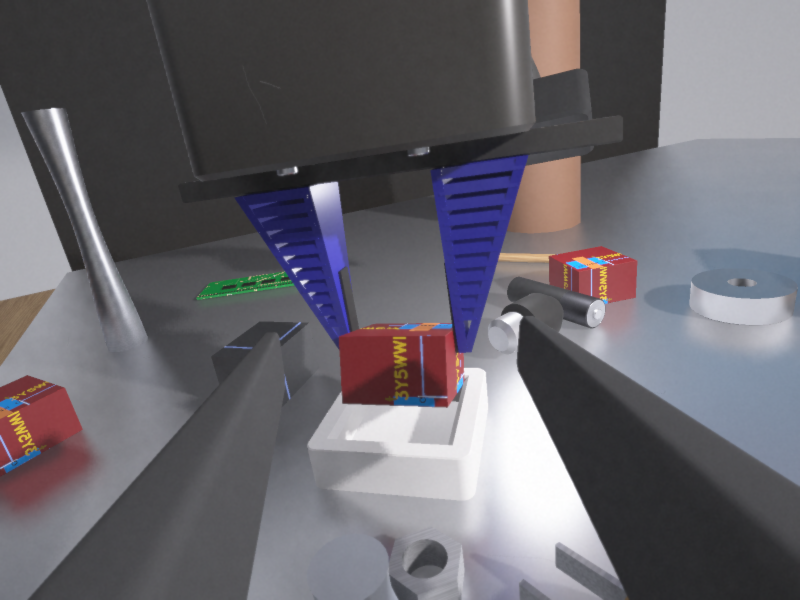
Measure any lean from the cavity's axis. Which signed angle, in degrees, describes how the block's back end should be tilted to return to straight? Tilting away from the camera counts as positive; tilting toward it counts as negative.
-17.2°
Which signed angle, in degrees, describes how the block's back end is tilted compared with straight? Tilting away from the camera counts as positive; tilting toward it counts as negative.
+17.2°
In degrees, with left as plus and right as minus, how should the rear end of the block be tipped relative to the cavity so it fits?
+5.7°
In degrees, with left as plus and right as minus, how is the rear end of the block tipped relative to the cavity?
-5.7°
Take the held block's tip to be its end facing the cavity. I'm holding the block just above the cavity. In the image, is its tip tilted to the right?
No
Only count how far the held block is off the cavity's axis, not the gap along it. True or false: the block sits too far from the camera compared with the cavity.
False
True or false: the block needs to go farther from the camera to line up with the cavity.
True
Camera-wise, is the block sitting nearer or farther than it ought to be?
nearer
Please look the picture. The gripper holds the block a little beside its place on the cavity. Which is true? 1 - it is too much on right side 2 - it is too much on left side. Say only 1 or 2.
1
